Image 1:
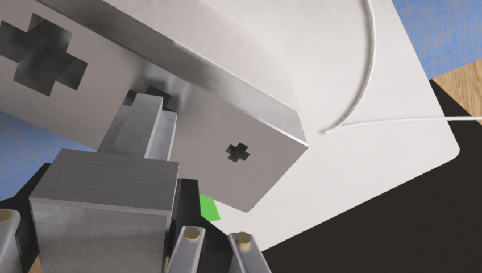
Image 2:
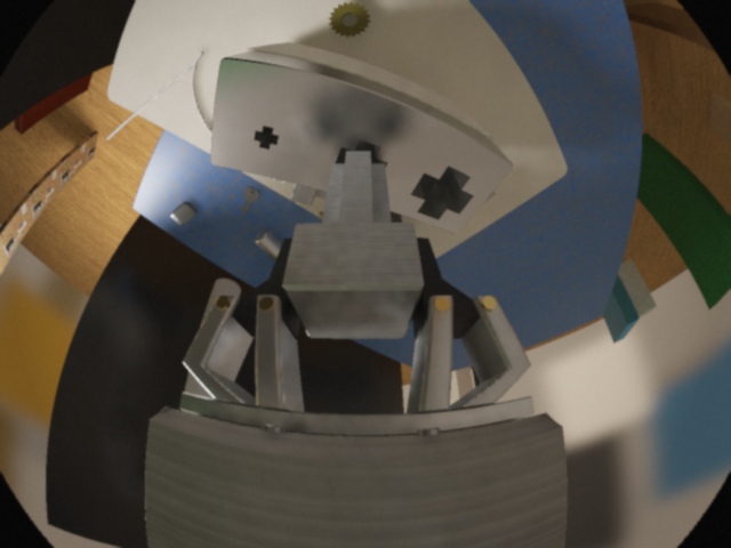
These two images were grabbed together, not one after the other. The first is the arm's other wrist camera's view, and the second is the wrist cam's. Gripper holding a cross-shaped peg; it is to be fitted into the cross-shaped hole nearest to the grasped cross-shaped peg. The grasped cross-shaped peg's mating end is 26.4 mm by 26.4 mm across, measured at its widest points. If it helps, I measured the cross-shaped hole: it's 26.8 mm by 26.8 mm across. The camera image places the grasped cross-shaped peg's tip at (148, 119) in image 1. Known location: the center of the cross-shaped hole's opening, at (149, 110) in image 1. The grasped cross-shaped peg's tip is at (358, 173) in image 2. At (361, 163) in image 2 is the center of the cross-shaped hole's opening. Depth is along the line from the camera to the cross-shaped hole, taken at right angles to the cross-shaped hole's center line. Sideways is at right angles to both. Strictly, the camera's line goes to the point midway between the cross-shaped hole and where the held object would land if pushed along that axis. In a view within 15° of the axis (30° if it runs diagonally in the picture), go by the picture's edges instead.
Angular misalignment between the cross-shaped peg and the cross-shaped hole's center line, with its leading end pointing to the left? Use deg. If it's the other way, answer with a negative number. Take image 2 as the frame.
-1
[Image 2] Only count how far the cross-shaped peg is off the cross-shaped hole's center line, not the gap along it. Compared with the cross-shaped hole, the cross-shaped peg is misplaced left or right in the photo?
Left
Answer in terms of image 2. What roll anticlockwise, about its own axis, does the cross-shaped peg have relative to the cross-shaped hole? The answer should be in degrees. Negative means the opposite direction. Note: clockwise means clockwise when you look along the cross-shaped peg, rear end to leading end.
22
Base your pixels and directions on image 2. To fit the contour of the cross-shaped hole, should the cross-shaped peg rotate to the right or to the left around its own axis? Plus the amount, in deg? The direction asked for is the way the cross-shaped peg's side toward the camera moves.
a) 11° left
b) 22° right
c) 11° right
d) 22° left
b
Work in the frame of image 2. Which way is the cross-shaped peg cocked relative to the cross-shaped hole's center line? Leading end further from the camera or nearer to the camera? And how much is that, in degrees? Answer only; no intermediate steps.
Nearer, 3°
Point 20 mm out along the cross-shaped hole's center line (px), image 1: (142, 132)
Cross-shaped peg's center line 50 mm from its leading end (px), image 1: (125, 185)
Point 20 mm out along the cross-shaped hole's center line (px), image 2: (361, 182)
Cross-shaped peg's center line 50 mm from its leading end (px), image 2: (356, 245)
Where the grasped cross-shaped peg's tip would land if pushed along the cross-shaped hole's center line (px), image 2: (359, 164)
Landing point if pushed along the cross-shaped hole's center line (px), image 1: (152, 109)
